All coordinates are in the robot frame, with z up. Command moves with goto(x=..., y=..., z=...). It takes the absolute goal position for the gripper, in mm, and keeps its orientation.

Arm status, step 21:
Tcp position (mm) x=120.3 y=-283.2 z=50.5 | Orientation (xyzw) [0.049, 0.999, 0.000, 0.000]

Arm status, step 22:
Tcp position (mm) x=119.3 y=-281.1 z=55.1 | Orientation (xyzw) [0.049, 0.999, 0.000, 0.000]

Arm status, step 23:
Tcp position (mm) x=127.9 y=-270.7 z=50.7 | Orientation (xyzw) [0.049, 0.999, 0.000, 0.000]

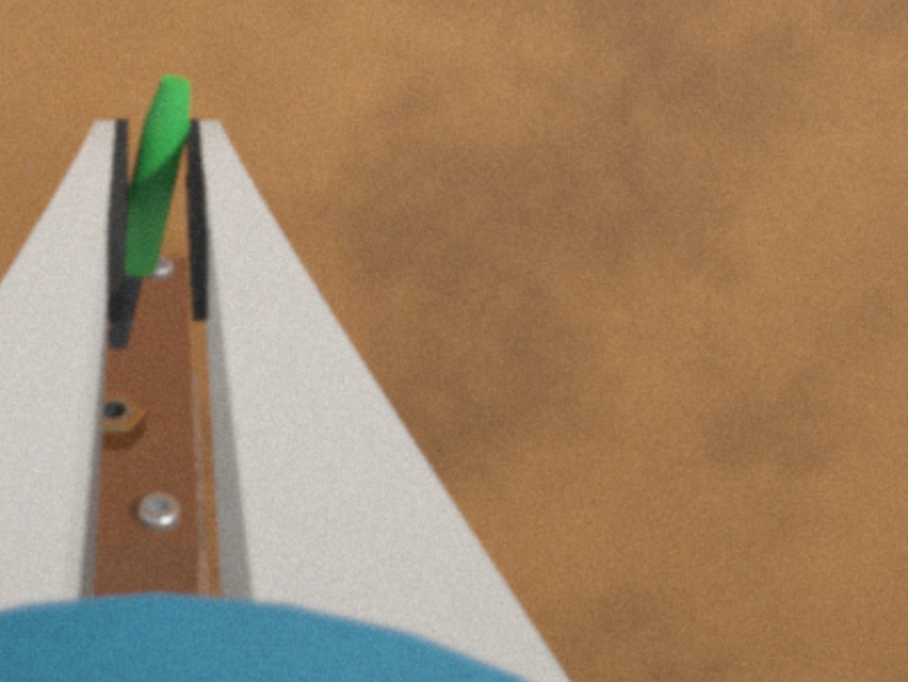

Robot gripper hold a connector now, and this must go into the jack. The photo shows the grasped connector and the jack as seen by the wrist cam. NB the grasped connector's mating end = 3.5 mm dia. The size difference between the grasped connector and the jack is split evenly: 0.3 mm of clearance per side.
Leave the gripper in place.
goto(x=127.9, y=-270.7, z=50.7)
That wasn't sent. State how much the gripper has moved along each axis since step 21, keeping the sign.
x=7.6 y=12.5 z=0.2
